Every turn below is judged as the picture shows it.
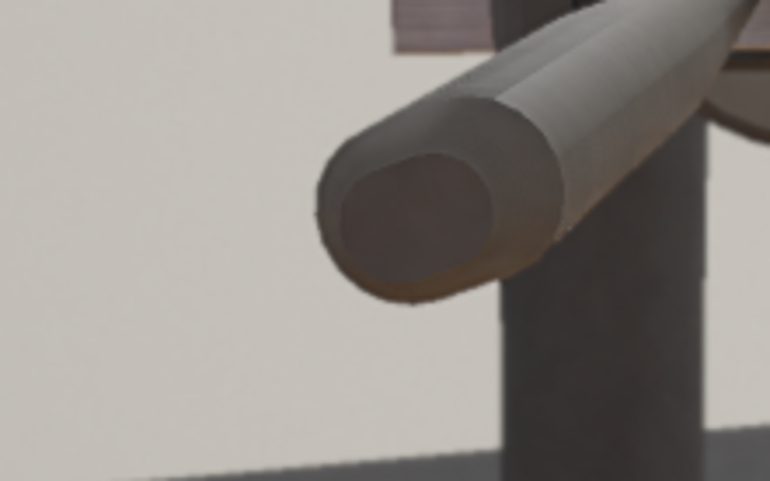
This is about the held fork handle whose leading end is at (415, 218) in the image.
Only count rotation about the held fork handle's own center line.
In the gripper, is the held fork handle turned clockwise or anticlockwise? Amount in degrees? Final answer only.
Anticlockwise, 19 degrees
